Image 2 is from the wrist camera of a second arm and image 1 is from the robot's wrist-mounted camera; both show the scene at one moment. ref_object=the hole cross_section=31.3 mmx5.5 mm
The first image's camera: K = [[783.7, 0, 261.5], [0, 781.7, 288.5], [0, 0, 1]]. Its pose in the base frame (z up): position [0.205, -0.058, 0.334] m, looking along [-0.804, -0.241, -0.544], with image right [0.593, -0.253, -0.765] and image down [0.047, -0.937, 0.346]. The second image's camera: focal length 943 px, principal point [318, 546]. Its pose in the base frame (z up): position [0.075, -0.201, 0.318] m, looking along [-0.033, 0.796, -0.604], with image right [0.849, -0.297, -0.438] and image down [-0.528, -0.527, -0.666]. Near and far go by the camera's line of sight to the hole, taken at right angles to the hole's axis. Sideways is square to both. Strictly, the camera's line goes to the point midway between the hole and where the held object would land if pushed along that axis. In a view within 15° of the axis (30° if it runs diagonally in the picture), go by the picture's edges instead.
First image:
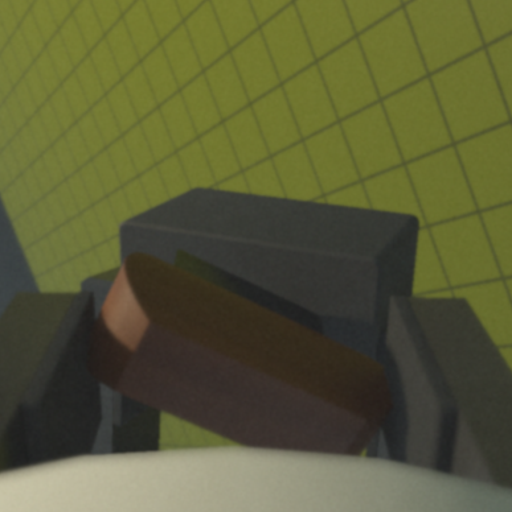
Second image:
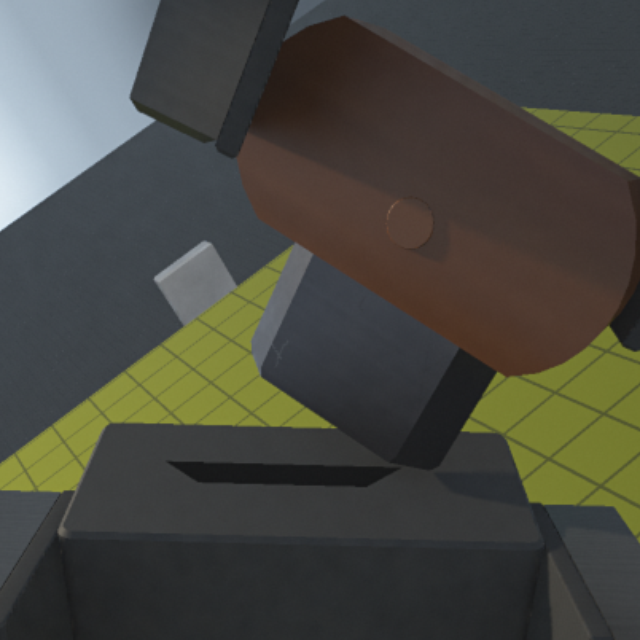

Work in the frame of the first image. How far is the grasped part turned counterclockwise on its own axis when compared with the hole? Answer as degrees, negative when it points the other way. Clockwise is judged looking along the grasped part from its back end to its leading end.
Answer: -26
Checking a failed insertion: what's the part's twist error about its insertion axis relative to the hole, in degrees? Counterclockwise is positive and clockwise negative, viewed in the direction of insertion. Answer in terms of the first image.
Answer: -26°
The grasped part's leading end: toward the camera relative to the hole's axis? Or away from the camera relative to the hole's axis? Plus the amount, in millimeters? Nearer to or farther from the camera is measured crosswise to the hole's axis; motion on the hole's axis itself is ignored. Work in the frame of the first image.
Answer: toward, 8 mm
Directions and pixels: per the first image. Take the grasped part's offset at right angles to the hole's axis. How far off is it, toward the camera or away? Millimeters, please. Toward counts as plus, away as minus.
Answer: +8 mm
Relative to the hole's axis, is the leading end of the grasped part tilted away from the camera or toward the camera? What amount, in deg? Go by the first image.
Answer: away, 16°
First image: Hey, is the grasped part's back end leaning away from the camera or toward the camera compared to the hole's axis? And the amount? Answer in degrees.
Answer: toward, 16°
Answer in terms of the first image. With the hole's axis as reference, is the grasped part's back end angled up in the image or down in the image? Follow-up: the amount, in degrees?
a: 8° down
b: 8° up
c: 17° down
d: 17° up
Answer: c
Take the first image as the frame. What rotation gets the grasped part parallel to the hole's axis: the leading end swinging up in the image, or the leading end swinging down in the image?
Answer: down
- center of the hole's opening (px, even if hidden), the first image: [228, 305]
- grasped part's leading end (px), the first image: [244, 292]
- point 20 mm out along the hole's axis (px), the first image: [182, 342]
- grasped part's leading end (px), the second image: [331, 414]
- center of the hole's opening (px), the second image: [283, 474]
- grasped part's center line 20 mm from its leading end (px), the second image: [402, 278]
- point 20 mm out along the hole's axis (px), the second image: [284, 324]
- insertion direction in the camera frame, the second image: [-0.03, 0.84, 0.54]
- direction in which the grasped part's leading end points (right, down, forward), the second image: [-0.42, 0.75, 0.52]
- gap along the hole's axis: 6 mm
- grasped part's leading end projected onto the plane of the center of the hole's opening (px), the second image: [329, 454]
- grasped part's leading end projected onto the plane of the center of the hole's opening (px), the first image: [255, 283]
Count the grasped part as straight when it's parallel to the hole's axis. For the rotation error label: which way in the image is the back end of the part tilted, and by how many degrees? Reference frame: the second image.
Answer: Right, 23°
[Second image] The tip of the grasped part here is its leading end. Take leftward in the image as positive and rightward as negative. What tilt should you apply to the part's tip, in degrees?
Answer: -23°
